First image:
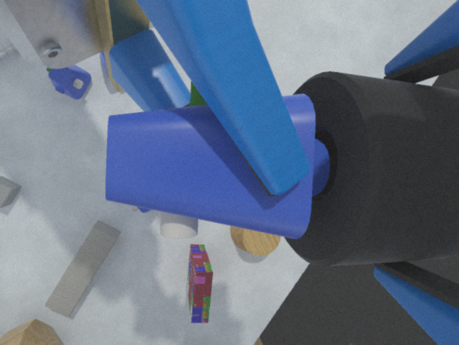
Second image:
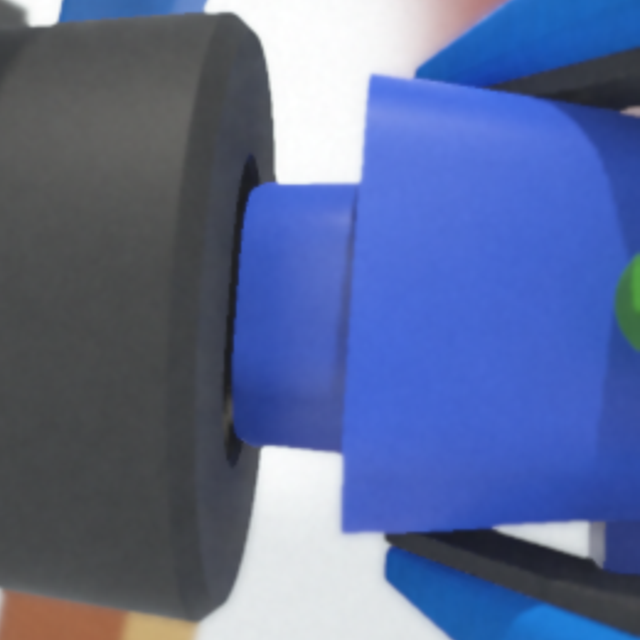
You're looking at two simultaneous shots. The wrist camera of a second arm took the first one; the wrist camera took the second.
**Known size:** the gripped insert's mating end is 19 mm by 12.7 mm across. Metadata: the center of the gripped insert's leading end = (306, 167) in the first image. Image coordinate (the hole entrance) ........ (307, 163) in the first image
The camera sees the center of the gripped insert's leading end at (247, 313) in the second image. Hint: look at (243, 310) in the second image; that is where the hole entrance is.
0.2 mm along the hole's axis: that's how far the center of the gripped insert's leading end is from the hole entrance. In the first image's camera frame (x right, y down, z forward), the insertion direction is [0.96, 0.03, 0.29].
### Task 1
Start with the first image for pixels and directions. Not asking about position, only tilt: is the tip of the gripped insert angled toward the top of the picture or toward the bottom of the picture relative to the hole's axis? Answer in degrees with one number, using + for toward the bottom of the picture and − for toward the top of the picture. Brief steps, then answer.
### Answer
Tip at (306, 167)
30 mm back along its center line: (175, 161)
If it were straight, that would be at (175, 161)
The difference has a component of 0.6 px toward the top of the picture
At about 4.96 px/mm, that's 0.6 / 4.96 = 0.1 mm
Its tail end leans asin(0.1 / 30) = 0° that way
Answer: 0
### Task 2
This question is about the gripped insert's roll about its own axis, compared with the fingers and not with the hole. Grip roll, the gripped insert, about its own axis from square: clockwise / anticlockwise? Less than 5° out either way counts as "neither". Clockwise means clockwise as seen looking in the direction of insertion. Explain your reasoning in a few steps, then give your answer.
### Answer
Across its tip, its midline runs from (305, 193) to (307, 141)
Square in the fingers, that would run from (306, 193) to (305, 141)
So it's rolled about 8° clockwise
Answer: clockwise
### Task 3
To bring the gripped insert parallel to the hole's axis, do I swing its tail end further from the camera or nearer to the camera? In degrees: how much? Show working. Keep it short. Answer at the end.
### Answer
If it were straight, the gripped insert would be seen about 59° from end-on
It's seen about 59° from end-on
Its tail end leans 59 - 59 = 0°
Answer: 0°
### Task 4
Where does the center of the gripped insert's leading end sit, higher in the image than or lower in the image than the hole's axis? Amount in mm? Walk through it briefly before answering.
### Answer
Tip at (306, 167), hole at (307, 163)
Gap along the axis ≈ 0.2 mm
Pushed straight in, it lands at (307, 167)
Its miss has a component of 4.2 px toward the bottom of the picture
Scale that way ≈ 4.36 px/mm
Offset = 4.2 / 4.36 = 1.0 mm
Answer: lower, 1.0 mm
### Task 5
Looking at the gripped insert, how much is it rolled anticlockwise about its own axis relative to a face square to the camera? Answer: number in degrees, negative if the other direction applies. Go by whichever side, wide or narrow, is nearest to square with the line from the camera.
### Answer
0
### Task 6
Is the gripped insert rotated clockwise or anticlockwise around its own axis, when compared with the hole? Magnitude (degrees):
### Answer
0°
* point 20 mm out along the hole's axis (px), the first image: (223, 159)
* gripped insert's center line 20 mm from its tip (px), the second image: (579, 328)
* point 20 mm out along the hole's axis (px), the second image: (578, 326)
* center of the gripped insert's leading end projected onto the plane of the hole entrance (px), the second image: (245, 313)
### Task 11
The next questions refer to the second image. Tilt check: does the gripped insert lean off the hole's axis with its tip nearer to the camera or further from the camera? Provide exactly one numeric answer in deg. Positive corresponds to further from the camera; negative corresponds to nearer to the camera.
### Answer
0
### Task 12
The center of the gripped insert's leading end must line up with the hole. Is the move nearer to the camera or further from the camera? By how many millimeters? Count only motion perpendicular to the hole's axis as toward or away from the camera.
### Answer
nearer, 0.9 mm
